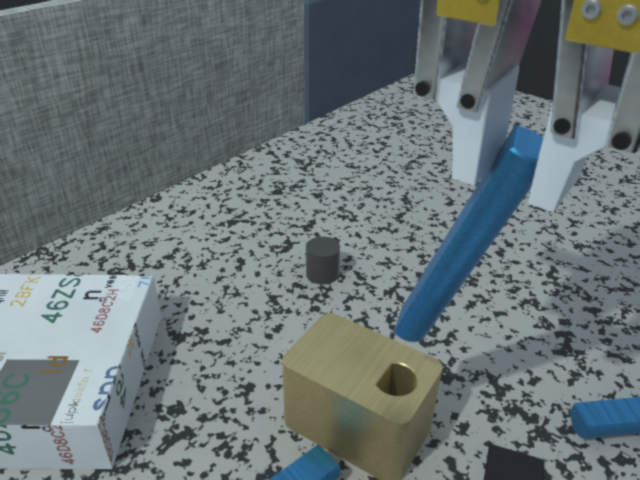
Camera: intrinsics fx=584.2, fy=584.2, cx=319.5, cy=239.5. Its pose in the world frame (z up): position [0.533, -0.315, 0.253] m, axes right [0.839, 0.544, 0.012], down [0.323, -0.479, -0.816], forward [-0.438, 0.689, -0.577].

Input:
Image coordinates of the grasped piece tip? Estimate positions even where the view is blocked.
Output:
x=407, y=325

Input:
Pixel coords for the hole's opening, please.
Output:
x=395, y=378

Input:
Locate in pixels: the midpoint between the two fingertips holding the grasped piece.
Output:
x=514, y=177

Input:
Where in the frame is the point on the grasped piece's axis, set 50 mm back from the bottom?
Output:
x=456, y=250

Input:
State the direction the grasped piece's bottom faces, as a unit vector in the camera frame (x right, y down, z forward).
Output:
[-0.26, 0.66, 0.70]

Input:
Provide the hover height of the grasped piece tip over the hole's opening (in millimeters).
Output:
32 mm

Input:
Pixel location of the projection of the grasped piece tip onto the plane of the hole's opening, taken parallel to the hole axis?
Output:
x=400, y=375

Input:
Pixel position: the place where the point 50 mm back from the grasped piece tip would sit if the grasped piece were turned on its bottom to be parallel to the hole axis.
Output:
x=420, y=230

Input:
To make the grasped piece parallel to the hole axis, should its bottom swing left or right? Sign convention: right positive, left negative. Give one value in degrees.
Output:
+16

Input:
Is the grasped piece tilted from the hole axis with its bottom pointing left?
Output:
Yes

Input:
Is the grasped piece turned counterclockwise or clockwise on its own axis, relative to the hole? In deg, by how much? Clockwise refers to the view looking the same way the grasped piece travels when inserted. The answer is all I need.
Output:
Counterclockwise, 14°

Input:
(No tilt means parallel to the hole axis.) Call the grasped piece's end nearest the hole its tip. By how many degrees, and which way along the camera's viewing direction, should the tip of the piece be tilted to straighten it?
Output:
8° toward the camera

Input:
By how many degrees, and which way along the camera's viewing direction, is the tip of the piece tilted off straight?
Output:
8° away from the camera

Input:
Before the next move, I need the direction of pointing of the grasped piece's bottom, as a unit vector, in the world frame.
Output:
[-0.31, 0.02, -0.95]

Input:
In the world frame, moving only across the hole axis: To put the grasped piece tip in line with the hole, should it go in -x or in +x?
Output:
-x

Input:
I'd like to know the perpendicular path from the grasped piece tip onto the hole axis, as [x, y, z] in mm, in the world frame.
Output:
[-1.2, -2.9, 0.0]

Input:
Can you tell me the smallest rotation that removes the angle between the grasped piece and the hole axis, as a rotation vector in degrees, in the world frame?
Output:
[-1, -18, 0]

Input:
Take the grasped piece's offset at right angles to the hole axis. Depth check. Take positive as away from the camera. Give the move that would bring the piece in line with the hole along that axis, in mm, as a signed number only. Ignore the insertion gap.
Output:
-2
